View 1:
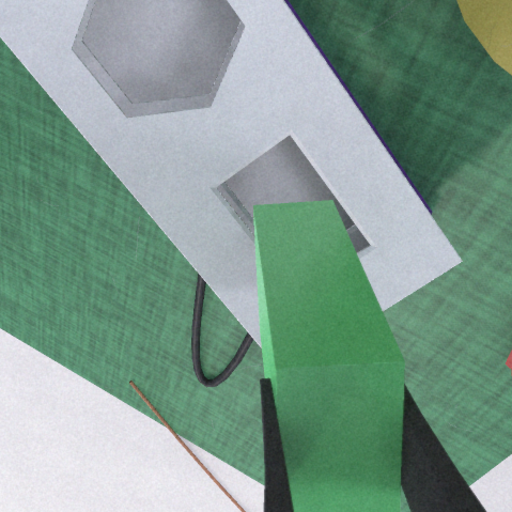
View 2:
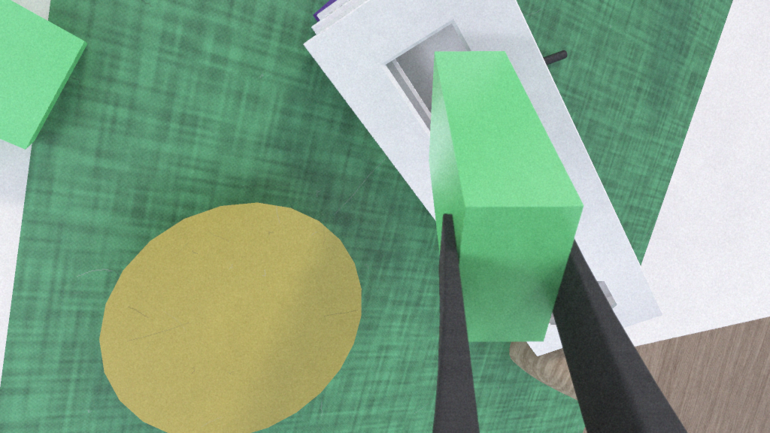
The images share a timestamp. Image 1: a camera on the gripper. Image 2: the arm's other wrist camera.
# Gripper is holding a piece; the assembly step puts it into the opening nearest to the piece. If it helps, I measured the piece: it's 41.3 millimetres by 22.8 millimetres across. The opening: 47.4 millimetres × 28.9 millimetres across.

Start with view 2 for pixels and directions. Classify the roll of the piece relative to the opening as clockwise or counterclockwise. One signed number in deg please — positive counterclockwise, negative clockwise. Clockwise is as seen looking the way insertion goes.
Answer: -32.7
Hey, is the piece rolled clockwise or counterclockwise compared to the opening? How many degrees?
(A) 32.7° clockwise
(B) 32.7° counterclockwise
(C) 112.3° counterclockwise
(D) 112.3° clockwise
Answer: A
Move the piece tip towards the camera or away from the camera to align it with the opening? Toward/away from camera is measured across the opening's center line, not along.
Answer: Away
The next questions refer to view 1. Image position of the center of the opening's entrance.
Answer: [294, 218]
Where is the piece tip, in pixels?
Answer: [294, 267]
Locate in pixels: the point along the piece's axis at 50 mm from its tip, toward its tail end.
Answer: [316, 360]
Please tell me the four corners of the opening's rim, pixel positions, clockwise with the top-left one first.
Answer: [216, 188], [290, 135], [371, 246], [299, 293]
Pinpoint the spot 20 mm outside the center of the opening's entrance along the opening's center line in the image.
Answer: [303, 242]
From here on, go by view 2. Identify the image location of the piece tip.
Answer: [463, 109]
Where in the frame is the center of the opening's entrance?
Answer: [448, 95]
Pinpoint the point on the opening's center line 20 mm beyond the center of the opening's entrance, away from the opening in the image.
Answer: [452, 119]
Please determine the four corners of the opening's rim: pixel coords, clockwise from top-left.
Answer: [385, 65], [451, 24], [507, 123], [445, 156]
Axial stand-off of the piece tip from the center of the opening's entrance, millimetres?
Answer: 24.4 mm
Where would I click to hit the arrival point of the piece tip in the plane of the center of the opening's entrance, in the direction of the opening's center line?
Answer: [458, 81]
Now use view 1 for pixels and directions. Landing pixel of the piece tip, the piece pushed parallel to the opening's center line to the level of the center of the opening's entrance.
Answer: [285, 236]
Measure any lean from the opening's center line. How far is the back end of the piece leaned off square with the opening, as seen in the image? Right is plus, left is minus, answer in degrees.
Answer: -1.5°
